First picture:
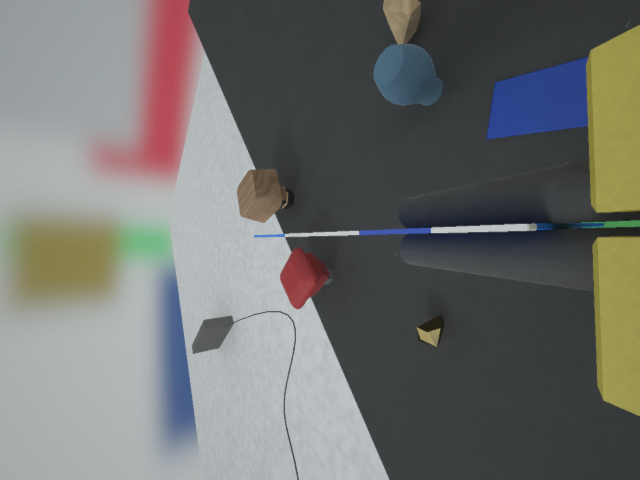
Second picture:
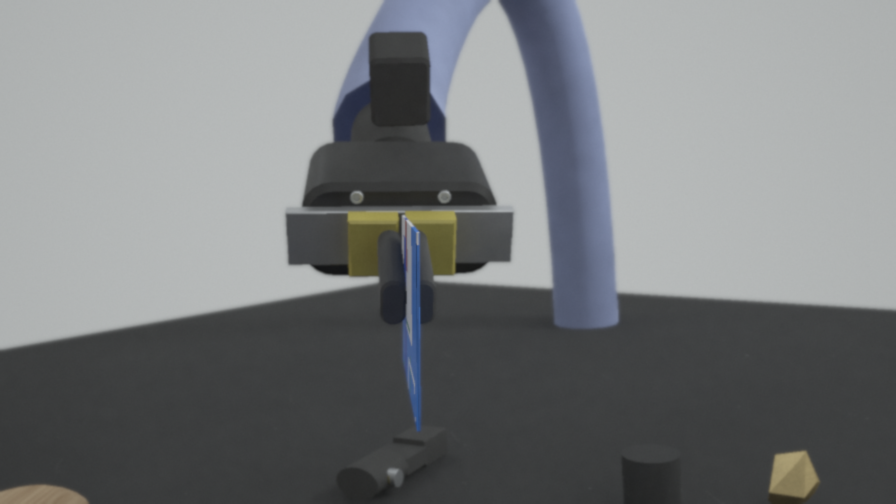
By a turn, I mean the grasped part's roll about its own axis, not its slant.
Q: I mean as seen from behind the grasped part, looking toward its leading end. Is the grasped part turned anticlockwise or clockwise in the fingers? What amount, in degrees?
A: 0 deg
